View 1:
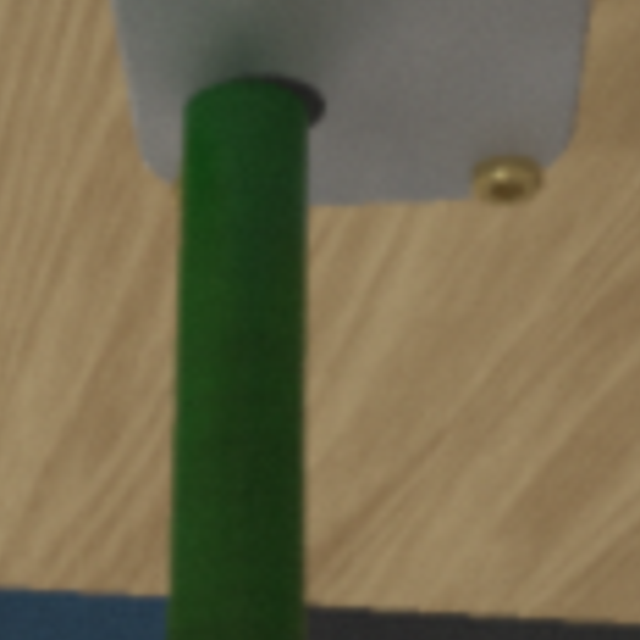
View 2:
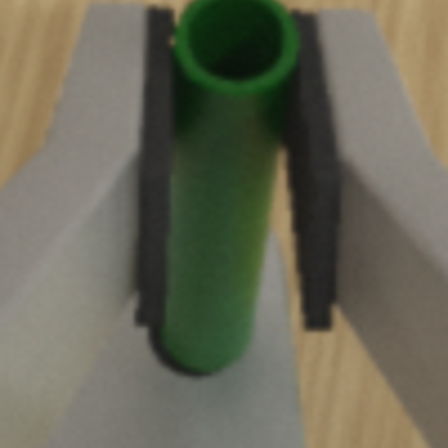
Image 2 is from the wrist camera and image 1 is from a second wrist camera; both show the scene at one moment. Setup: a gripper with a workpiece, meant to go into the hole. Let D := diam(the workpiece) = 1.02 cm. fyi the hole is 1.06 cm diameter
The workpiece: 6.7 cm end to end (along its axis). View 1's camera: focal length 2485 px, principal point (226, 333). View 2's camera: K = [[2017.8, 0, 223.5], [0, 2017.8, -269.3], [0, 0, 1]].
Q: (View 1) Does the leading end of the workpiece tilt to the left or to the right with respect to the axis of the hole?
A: Right
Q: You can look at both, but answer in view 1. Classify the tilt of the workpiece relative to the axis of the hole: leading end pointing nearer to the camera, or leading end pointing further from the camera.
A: Further
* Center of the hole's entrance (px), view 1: (259, 108)
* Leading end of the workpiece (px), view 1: (245, 115)
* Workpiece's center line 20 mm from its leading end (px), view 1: (241, 338)
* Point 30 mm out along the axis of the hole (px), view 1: (267, 458)
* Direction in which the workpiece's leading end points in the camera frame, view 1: [0.02, -0.89, 0.46]
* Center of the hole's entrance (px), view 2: (196, 329)
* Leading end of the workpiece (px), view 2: (207, 324)
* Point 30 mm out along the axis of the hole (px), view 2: (196, 208)
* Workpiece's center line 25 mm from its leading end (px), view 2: (216, 235)
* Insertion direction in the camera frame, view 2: [-0.01, 0.62, 0.78]
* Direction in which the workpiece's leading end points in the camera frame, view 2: [-0.04, 0.59, 0.81]
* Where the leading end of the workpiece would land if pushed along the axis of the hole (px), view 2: (207, 326)
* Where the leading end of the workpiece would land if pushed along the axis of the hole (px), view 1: (245, 111)
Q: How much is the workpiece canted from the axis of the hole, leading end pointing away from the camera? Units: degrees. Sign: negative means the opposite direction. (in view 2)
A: 2
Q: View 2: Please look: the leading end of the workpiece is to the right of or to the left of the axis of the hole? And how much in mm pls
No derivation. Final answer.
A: 1.2 mm right
